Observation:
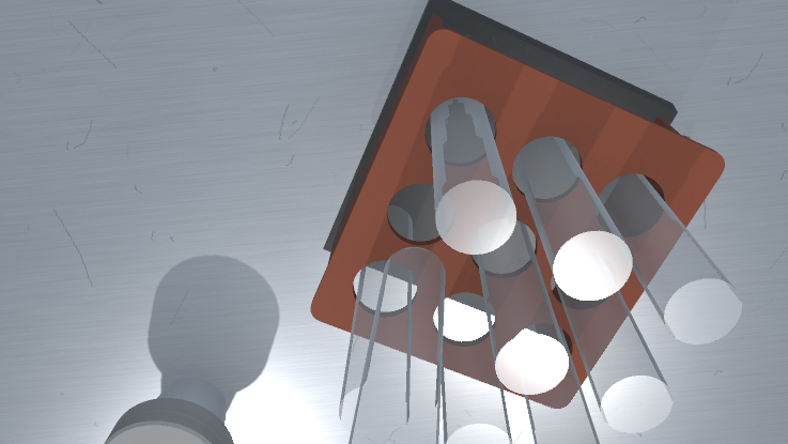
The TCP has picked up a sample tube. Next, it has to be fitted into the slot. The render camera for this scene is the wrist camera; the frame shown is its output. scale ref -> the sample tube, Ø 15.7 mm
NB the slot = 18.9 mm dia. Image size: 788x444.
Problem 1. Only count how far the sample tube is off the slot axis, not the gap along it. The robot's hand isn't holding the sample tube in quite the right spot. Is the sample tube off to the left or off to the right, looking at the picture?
It's off to the left.
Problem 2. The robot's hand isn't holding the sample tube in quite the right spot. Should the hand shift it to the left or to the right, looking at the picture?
It should shift it to the right.
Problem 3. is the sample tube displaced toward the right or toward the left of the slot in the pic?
toward the left
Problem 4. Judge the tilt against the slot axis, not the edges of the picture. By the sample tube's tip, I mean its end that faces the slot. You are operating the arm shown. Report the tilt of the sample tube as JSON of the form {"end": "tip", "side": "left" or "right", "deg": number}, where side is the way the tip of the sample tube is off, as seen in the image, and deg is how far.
{"end": "tip", "side": "right", "deg": 3}
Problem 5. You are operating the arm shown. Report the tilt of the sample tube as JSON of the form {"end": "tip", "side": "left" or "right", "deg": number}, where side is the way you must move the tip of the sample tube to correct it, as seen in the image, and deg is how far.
{"end": "tip", "side": "left", "deg": 3}
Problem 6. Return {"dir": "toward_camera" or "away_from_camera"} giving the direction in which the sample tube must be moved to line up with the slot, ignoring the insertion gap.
{"dir": "toward_camera"}
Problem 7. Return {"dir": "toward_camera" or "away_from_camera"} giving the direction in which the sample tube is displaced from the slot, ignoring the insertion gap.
{"dir": "away_from_camera"}
